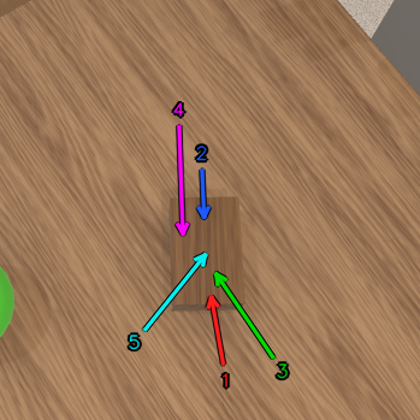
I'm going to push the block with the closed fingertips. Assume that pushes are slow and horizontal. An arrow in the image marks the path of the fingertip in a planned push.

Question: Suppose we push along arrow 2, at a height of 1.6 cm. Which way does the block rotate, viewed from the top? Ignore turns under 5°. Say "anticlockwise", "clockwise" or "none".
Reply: none

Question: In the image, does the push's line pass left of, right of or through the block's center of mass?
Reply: Through it

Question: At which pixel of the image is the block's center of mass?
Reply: (204, 254)

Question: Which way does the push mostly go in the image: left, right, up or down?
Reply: down

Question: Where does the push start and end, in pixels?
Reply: From (202, 170) to (204, 217)
